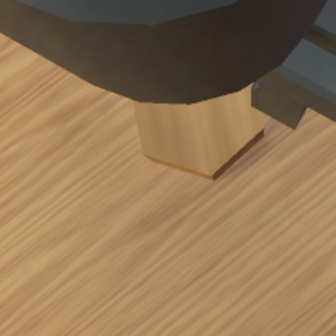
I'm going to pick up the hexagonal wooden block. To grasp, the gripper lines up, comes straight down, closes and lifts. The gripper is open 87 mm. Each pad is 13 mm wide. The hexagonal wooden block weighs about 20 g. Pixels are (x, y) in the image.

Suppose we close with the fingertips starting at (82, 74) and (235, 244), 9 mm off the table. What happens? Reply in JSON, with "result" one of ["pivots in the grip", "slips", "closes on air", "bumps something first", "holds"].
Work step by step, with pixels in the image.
Way in: clear.
The fingers overlap it by 10 mm from their tips.
They meet a corner or a slope.
That's too steep for friction to hold.
Answer: {"result": "slips"}
